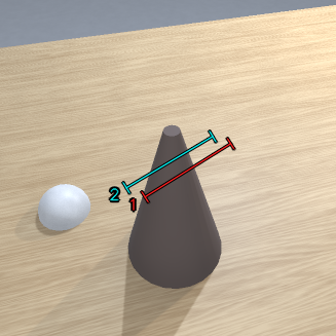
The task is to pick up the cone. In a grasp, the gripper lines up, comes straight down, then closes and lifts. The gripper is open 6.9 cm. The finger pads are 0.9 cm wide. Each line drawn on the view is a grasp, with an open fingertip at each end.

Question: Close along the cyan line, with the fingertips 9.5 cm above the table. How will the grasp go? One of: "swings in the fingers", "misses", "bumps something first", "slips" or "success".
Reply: success
